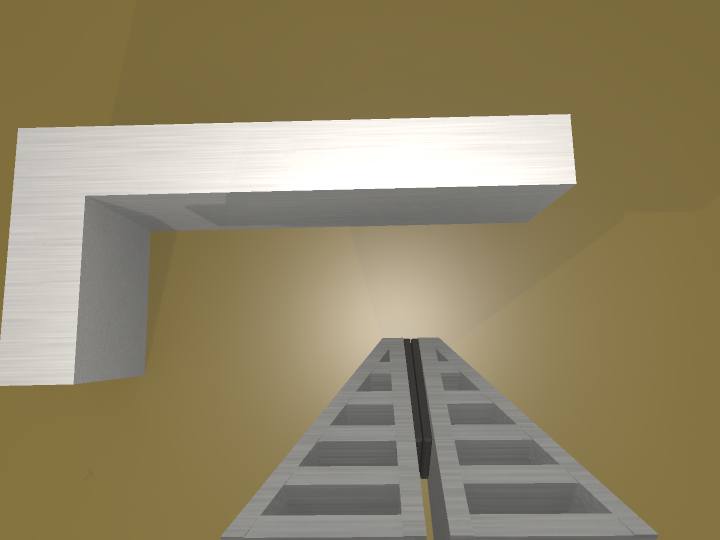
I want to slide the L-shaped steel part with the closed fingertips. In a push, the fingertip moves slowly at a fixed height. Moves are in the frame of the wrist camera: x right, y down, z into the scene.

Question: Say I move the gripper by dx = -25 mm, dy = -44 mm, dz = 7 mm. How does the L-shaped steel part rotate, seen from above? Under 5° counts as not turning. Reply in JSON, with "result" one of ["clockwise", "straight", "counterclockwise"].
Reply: {"result": "counterclockwise"}
